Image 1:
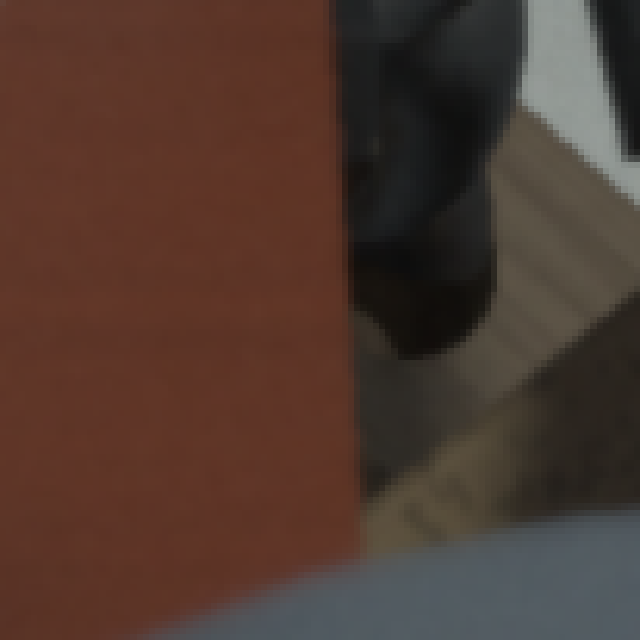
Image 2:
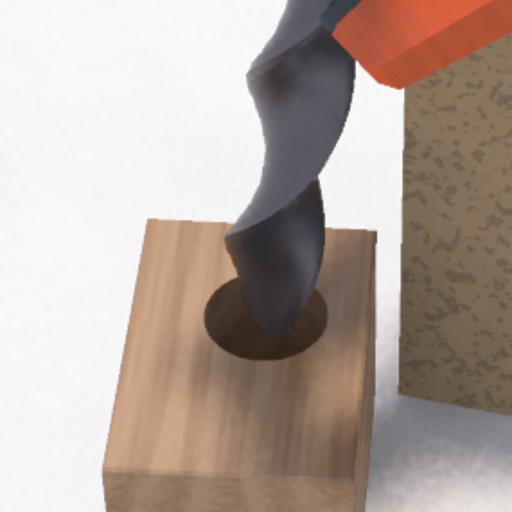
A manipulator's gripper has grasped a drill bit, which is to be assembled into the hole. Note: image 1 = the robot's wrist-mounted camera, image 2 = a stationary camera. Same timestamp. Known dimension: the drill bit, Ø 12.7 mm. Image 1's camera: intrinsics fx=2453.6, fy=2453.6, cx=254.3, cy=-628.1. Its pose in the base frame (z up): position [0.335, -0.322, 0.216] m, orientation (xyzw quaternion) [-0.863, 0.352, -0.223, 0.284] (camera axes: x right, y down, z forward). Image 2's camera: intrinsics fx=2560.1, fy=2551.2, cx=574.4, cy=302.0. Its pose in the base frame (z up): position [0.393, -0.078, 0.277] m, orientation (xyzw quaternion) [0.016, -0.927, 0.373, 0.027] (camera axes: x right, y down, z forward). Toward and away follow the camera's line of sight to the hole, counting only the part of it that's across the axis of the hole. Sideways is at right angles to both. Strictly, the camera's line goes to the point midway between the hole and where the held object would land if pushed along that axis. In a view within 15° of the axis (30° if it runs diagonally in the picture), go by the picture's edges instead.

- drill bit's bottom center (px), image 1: x=407, y=239
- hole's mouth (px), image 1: x=397, y=254
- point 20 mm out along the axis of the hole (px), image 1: x=460, y=147
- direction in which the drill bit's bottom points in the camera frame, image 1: [0.00, 0.65, 0.76]
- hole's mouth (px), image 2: x=266, y=315
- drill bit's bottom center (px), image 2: x=265, y=298
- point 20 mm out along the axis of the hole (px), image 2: x=262, y=205
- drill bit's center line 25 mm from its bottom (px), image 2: x=284, y=180
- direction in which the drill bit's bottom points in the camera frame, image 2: [-0.19, 0.58, 0.79]
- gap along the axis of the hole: 3.0 mm
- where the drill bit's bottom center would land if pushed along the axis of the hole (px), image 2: x=266, y=314
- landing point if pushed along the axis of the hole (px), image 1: x=398, y=255
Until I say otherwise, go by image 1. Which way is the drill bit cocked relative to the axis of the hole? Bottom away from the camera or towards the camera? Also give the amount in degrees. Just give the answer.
6.0 degrees away
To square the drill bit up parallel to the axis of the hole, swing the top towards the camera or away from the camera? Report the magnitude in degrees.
6.0 degrees away
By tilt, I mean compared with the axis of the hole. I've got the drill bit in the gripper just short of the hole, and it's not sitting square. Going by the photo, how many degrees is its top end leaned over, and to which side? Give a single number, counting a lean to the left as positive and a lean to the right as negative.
8.8°
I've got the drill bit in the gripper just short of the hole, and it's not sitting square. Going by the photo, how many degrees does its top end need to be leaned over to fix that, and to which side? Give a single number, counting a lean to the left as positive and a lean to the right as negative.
-8.8°
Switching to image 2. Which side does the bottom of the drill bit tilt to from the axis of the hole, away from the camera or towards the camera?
away
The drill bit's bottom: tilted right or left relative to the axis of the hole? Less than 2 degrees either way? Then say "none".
left
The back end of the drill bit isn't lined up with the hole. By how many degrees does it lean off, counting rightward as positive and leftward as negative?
+6.4°
